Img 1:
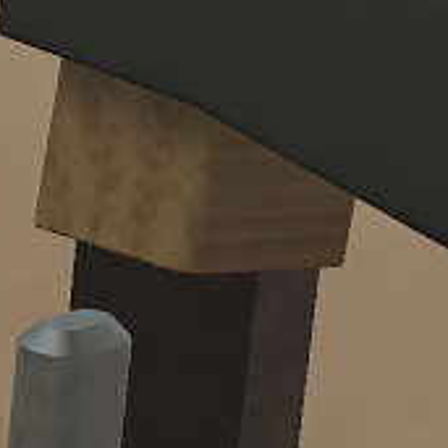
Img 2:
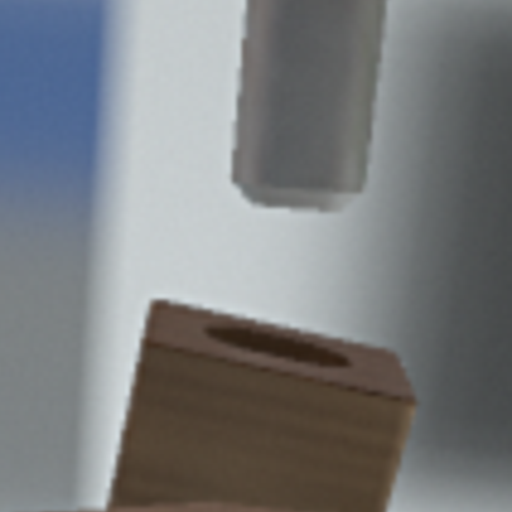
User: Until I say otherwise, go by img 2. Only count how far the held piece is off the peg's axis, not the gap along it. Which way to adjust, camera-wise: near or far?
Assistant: Far.

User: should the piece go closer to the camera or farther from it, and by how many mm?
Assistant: farther from the camera, 12 mm

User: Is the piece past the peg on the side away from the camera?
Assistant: No

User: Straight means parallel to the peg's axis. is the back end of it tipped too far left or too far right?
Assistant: left

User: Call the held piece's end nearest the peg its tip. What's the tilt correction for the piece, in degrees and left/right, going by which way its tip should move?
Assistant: 8° left

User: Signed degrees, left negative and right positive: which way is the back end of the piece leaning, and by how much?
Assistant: -8°
